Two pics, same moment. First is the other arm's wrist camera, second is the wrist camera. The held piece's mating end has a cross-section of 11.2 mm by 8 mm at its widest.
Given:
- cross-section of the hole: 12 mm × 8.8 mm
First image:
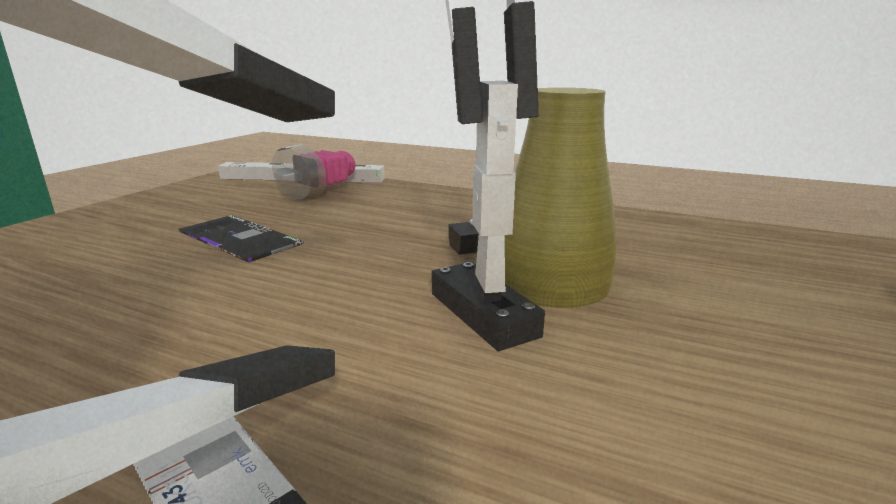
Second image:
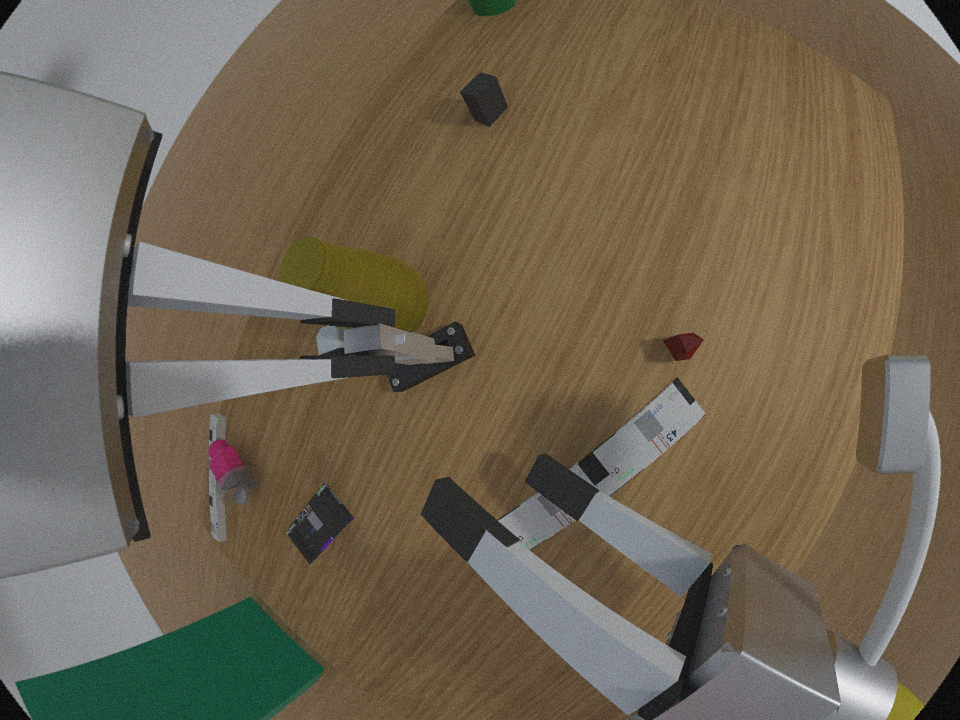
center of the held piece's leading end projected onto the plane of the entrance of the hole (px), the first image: (488, 305)
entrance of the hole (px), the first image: (501, 301)

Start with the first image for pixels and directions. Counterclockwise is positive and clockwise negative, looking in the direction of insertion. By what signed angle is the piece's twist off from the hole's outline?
-20°

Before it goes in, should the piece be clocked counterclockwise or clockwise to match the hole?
counterclockwise
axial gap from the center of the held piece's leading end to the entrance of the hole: 5.0 mm

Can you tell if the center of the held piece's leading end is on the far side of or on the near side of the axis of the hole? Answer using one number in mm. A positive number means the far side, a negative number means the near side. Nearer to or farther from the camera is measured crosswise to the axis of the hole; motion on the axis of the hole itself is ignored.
-4.4

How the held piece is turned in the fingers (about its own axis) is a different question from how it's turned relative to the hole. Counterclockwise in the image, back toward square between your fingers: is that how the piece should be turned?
No

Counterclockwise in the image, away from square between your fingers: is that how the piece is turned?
Yes
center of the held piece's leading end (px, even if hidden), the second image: (443, 356)
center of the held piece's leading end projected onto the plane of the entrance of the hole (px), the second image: (445, 357)
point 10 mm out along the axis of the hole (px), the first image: (502, 282)

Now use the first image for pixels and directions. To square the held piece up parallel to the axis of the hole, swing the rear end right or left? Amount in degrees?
0°
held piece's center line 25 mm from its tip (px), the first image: (491, 246)
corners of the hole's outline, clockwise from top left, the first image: (486, 298), (501, 294), (516, 305), (500, 309)
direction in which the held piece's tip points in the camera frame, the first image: [0.00, 0.93, 0.38]

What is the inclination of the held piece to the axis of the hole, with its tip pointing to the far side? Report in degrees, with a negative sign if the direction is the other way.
0

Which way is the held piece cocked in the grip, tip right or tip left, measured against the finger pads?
left
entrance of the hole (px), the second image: (441, 348)
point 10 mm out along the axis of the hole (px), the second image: (435, 346)
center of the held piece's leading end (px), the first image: (489, 296)
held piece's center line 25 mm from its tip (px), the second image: (427, 353)
